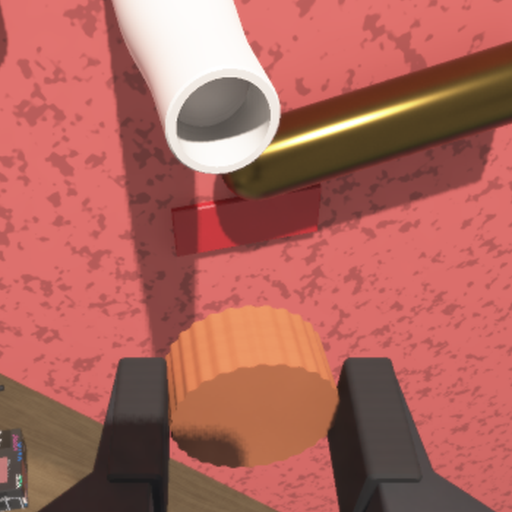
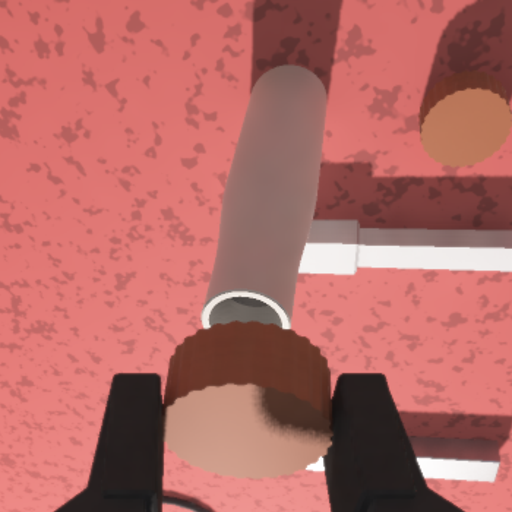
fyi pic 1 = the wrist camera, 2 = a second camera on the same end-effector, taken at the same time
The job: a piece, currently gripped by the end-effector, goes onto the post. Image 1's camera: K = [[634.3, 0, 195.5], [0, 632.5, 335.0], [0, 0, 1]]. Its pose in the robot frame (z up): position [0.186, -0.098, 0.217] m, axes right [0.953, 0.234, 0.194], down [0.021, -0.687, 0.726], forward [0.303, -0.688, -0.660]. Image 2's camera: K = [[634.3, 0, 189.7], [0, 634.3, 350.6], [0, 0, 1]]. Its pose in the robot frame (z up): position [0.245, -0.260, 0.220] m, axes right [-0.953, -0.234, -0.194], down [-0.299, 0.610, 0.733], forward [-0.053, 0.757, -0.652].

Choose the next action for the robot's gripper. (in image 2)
Tilt the piece's rear end 5 degrees left, pivoting on its leading end. Shift the piece 2.5 mm left and 25.3 mm to the far side. Then push it straight on.
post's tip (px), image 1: (223, 124)
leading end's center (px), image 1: (243, 363)
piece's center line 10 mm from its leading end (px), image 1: (252, 408)
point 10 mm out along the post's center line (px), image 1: (236, 153)
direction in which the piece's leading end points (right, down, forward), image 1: [-0.11, -0.72, 0.69]
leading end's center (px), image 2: (248, 375)
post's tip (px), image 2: (245, 323)
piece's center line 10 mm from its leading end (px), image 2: (245, 422)
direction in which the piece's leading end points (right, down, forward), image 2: [0.11, -0.76, 0.64]
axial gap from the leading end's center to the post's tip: 36.7 mm
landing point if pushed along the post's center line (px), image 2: (271, 244)
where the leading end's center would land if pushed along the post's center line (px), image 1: (201, 233)

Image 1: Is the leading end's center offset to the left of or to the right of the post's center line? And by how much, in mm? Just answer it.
left, 11.6 mm

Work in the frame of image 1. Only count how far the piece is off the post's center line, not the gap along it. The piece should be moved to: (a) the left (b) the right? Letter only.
b
